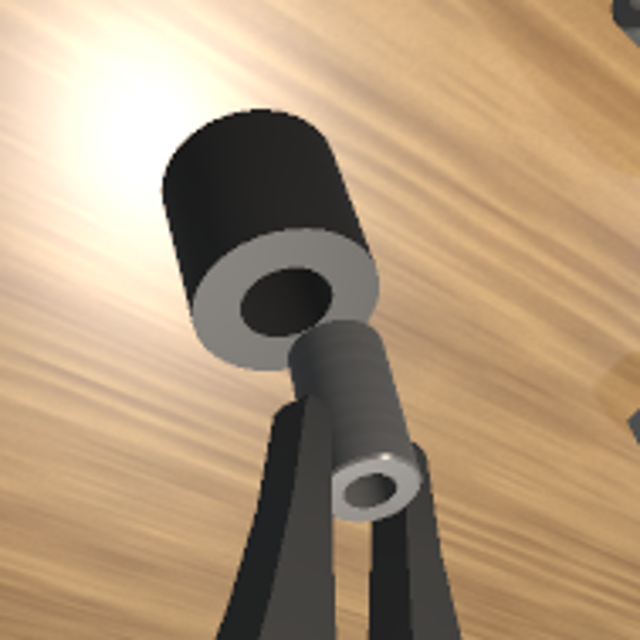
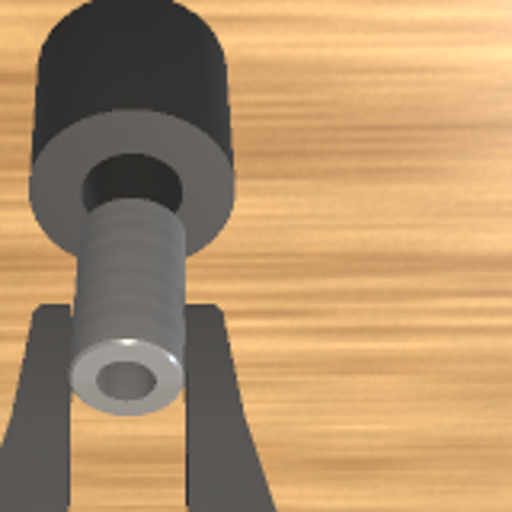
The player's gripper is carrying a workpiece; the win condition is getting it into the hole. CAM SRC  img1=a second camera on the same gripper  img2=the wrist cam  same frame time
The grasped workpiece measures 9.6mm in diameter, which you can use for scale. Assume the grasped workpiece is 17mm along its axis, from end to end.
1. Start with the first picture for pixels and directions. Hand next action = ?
Tilt the workpiece's tail end 3° right, pivoting on its tip. Move the workpiece 3 mm left and 2 mm farther from the camera. Then guide it straight in.
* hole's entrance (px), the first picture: (286, 303)
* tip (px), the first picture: (335, 354)
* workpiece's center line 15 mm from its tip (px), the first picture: (365, 473)
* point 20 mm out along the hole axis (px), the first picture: (331, 447)
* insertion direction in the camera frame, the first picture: [-0.24, -0.74, 0.63]
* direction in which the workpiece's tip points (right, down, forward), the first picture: [-0.19, -0.75, 0.63]
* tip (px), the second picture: (132, 238)
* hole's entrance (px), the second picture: (132, 193)
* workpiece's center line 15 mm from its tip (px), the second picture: (126, 362)
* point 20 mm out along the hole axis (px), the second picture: (132, 340)
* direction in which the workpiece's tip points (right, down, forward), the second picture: [0.03, -0.72, 0.69]
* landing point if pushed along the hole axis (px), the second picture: (132, 162)
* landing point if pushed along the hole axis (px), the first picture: (311, 279)
